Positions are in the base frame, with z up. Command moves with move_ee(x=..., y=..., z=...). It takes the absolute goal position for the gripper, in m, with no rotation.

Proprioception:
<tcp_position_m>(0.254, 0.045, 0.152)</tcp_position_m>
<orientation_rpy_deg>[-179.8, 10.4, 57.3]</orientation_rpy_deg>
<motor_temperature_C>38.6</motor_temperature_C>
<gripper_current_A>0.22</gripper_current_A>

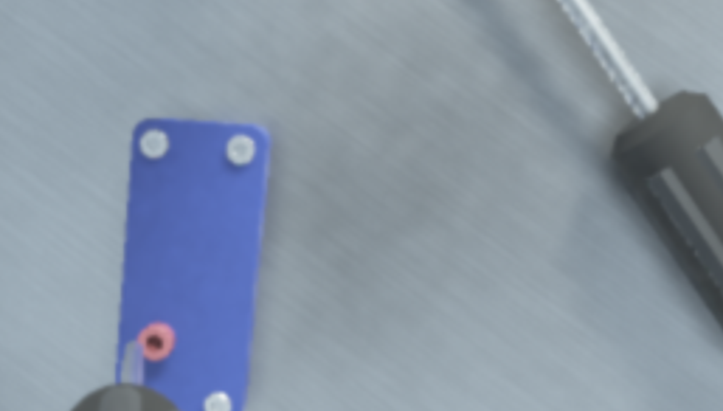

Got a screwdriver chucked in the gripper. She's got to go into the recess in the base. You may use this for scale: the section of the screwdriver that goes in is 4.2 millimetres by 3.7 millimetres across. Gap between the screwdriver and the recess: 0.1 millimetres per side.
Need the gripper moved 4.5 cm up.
move_ee(x=0.254, y=0.045, z=0.197)
